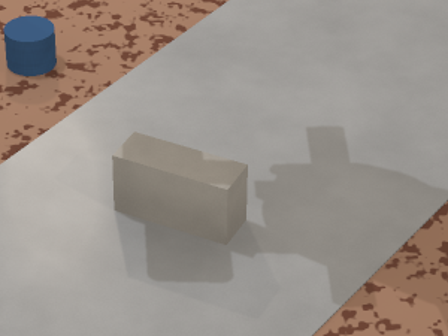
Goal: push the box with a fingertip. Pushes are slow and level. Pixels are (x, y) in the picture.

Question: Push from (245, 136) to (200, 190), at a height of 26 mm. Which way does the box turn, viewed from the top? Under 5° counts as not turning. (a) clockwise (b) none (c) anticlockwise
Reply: a
